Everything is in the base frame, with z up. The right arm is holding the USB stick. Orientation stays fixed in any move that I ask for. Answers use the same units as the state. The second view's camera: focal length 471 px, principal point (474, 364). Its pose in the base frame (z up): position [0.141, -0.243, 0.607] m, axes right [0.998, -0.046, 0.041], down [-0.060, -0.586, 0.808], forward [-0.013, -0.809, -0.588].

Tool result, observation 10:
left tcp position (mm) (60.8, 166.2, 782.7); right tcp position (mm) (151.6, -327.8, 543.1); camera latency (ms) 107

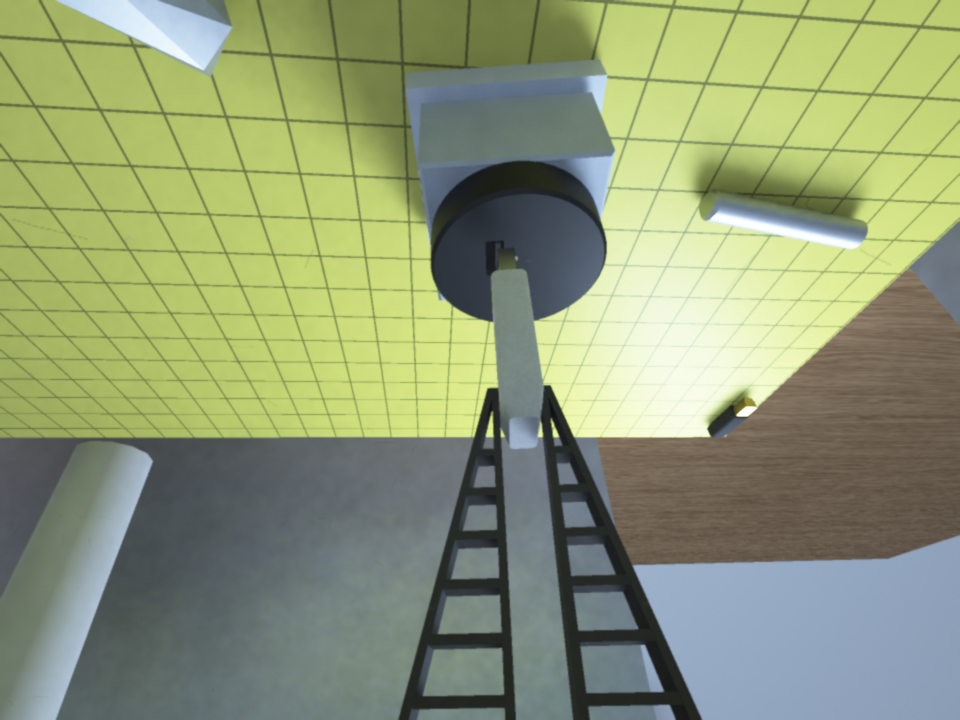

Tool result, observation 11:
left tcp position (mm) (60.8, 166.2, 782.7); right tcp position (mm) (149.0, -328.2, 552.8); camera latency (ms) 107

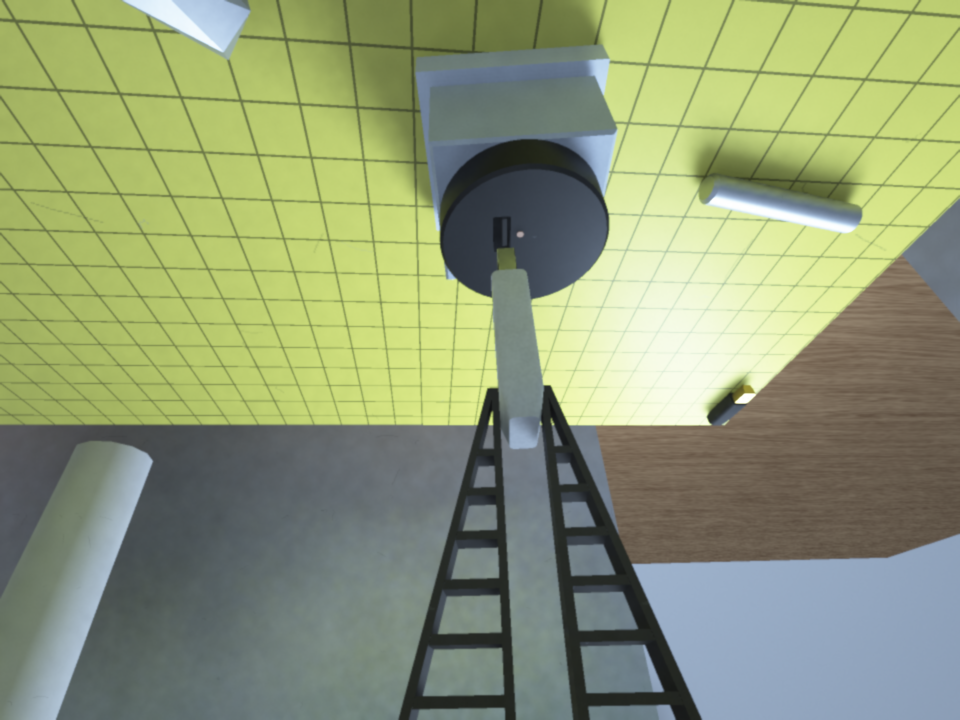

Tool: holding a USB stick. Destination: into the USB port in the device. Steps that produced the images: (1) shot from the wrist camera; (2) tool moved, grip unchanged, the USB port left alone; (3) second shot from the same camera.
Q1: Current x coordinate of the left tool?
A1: 60.8
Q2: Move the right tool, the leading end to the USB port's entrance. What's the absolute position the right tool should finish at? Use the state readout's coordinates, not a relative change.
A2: (149.2, -331.6, 535.6)
